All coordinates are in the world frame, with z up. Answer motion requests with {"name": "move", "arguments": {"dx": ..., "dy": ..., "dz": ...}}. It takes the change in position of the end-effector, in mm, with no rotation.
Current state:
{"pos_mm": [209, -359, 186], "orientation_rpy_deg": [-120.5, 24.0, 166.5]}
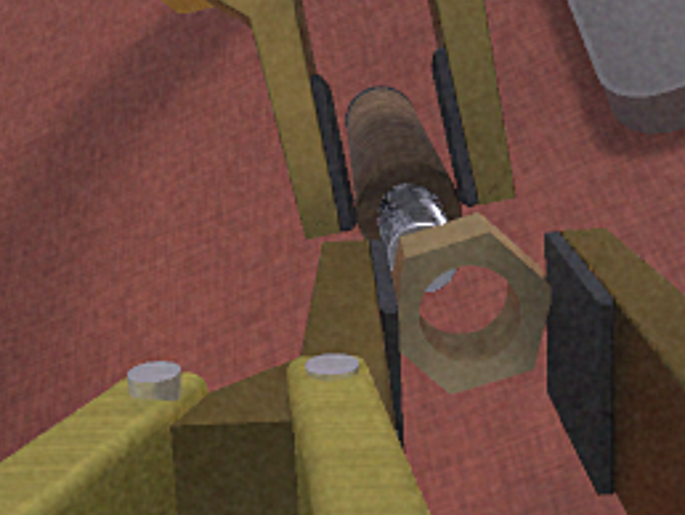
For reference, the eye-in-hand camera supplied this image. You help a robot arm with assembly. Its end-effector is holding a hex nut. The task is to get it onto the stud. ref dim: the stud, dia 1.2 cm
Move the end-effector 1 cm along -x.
{"name": "move", "arguments": {"dx": -10, "dy": 0, "dz": 0}}
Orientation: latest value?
[-120.5, 24.0, 166.5]
